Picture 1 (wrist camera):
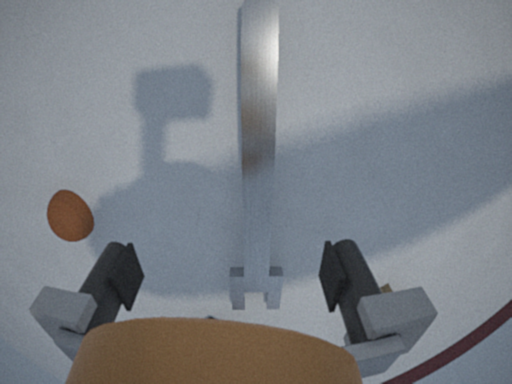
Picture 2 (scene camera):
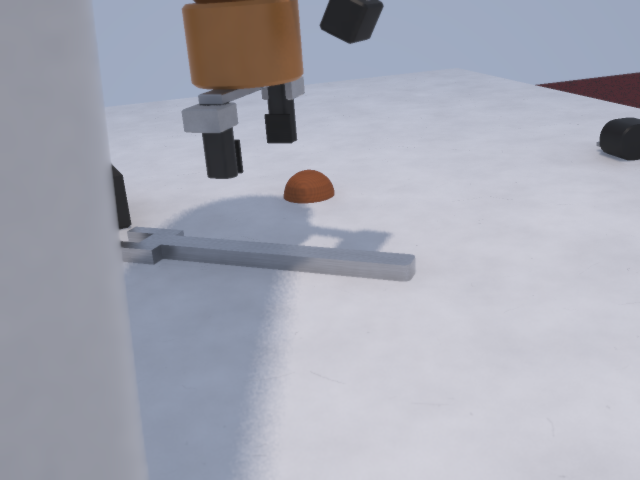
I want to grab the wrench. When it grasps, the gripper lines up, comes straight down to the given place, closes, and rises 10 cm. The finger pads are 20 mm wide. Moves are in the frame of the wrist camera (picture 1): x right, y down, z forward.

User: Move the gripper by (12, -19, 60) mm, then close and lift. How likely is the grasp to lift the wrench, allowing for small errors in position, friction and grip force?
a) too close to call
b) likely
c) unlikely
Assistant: a
